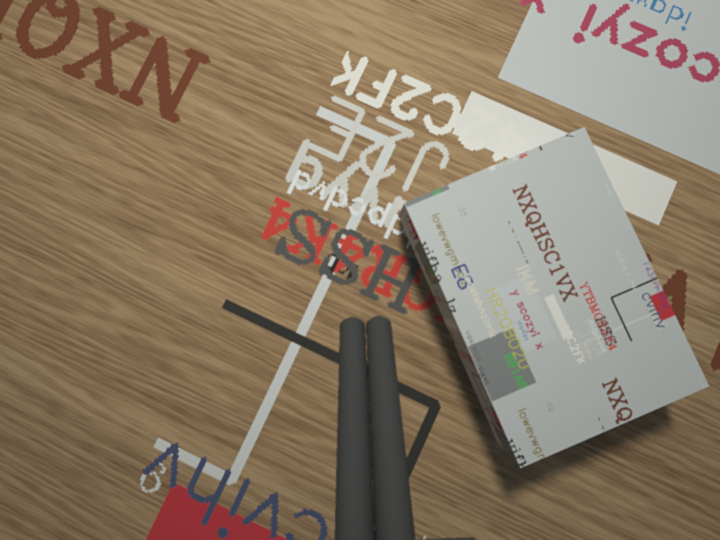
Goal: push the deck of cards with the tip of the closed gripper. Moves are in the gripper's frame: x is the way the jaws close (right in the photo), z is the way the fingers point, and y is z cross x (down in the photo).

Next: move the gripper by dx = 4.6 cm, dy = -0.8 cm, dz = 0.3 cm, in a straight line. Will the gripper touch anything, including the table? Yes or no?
Yes

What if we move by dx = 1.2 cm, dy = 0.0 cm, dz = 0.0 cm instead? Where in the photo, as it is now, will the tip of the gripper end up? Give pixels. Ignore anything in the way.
(404, 328)
